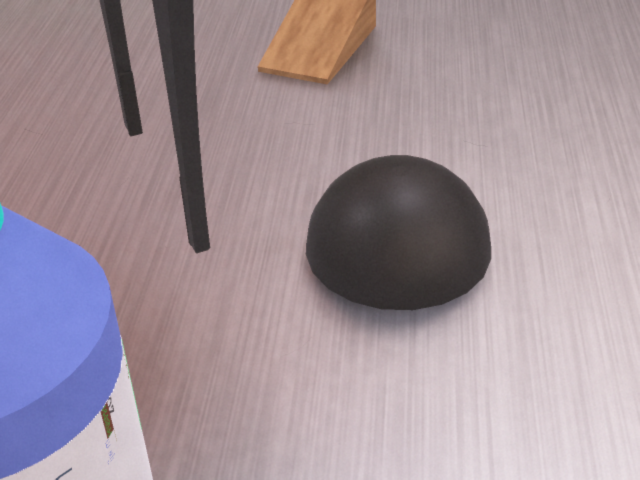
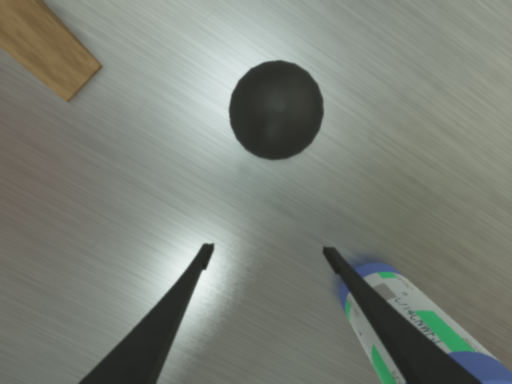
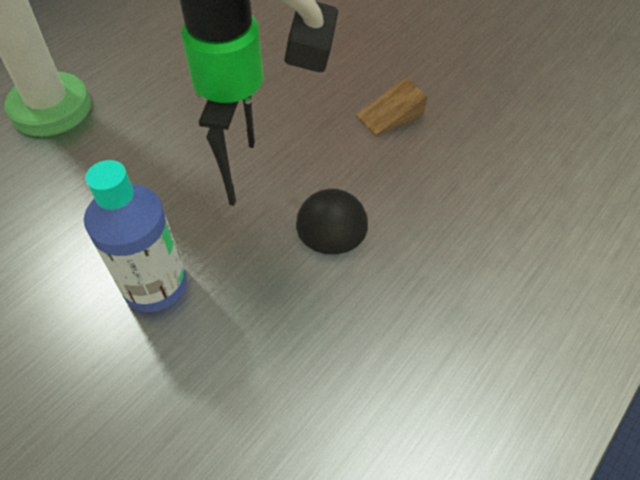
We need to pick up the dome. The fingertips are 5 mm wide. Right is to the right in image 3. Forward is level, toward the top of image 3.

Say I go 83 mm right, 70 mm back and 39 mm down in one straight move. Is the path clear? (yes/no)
no
